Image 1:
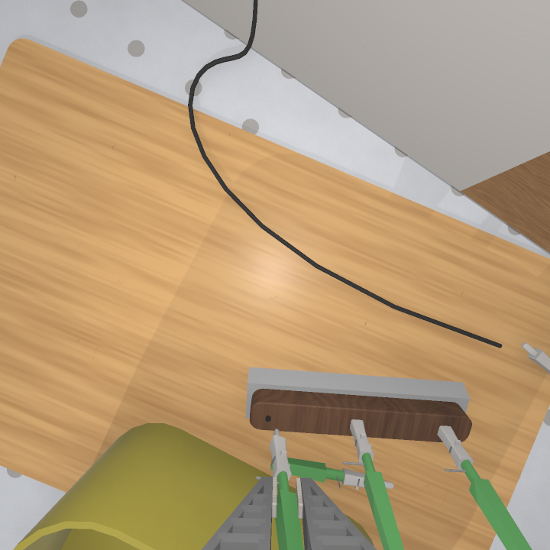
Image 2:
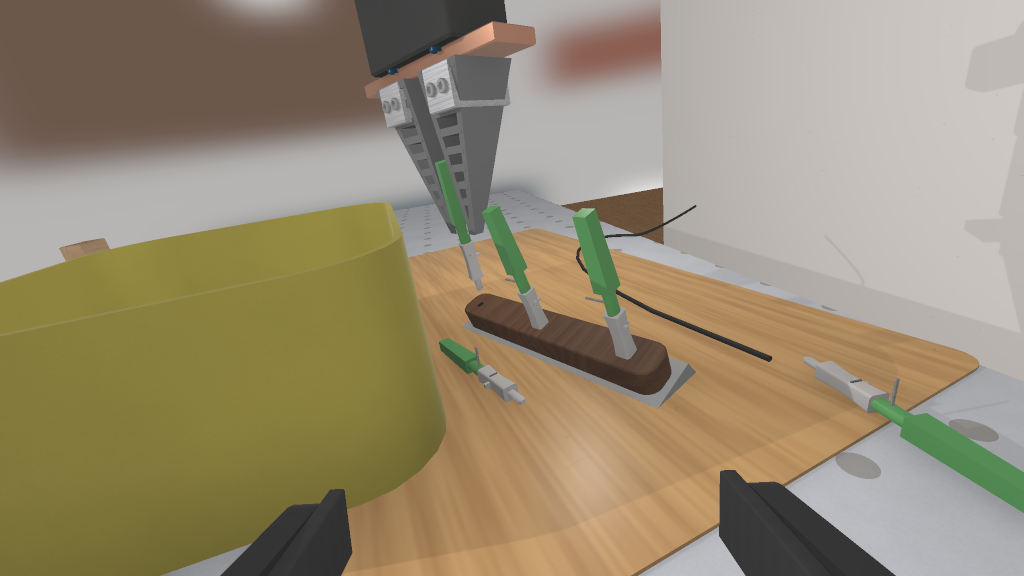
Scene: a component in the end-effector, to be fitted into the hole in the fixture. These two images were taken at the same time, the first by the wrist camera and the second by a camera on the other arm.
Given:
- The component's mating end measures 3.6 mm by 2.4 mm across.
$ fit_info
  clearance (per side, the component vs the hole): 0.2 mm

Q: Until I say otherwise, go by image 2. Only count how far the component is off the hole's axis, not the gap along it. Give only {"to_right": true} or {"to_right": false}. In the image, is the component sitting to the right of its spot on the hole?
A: {"to_right": true}

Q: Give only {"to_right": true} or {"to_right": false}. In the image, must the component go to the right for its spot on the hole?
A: {"to_right": false}

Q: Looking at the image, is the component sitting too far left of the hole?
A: No

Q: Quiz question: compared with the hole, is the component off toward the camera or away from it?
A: Toward it

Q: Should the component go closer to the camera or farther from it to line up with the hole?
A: Farther

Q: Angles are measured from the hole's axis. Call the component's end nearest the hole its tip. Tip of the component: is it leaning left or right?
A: Left.

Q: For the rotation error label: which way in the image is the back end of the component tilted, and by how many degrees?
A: Right, 9°
